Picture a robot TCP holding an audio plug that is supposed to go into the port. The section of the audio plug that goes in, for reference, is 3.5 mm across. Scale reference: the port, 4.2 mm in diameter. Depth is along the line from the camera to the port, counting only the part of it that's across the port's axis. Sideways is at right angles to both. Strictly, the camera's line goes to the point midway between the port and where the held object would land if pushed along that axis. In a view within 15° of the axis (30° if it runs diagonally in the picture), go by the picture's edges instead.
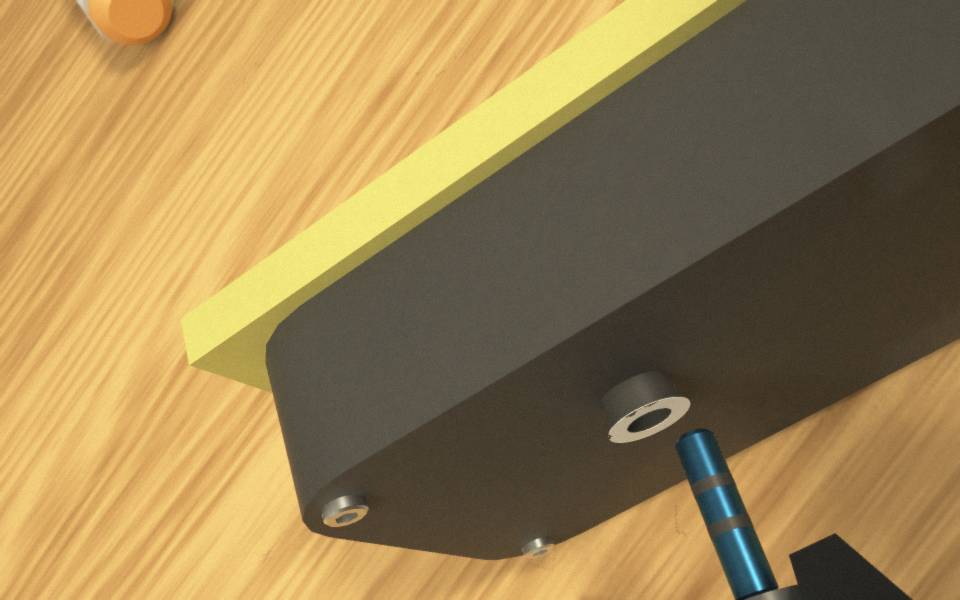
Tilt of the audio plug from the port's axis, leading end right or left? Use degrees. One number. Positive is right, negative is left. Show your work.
Leading end at (692, 434)
10 mm back along its center line: (739, 549)
If it were straight, that would be at (749, 545)
The difference has a component of 11.3 px left
At about 12.76 px/mm, that's 11.3 / 12.76 = 0.9 mm
Its back end leans asin(0.9 / 10) = 5° that way, so its leading end points right
Answer: 5
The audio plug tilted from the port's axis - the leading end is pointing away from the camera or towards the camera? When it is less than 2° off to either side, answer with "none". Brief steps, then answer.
Leading end at (692, 434)
10 mm back along its center line: (739, 549)
If it were straight, that would be at (749, 545)
The difference has a component of 0.3 px away from the camera
At about 2.17 px/mm, that's 0.3 / 2.17 = 0.1 mm
Its back end leans asin(0.1 / 10) = 1° that way, so its leading end points towards the camera
Answer: none
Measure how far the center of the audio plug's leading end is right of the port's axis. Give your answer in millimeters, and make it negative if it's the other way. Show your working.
Leading end at (692, 434), port at (649, 420)
Gap along the axis ≈ 2.7 mm
Pushed straight in, it lands at (678, 407)
Its miss has a component of 31.5 px right
Scale that way ≈ 11.61 px/mm
Offset = 31.5 / 11.61 = 2.7 mm
Answer: 2.7
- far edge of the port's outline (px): (653, 427)
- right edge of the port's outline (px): (671, 409)
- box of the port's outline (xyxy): [626, 407, 671, 432]
